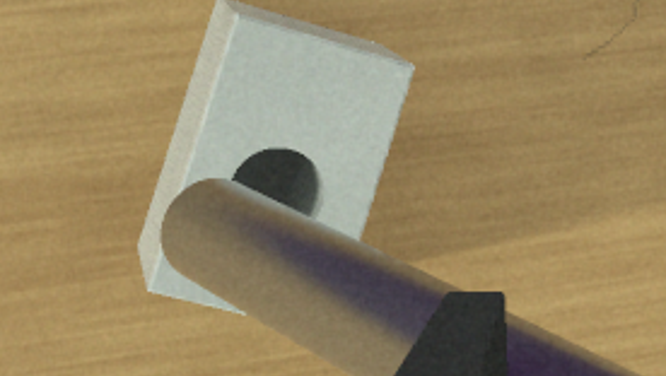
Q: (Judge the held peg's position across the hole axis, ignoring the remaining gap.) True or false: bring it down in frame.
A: True

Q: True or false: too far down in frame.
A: False

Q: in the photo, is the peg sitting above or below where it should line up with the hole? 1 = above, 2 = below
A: 1

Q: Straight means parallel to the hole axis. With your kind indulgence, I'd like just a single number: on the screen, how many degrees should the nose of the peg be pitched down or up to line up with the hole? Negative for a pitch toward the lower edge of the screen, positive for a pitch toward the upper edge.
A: -3.3°

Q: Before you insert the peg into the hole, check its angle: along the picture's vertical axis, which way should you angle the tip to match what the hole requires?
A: Down

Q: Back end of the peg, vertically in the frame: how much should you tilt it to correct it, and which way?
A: 3.3°, up

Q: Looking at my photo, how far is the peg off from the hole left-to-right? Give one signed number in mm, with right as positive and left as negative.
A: -10 mm

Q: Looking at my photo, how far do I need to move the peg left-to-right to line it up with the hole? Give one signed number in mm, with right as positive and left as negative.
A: +10 mm

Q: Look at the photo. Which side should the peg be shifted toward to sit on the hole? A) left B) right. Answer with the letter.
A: B

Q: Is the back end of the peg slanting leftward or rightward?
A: It slants rightward.
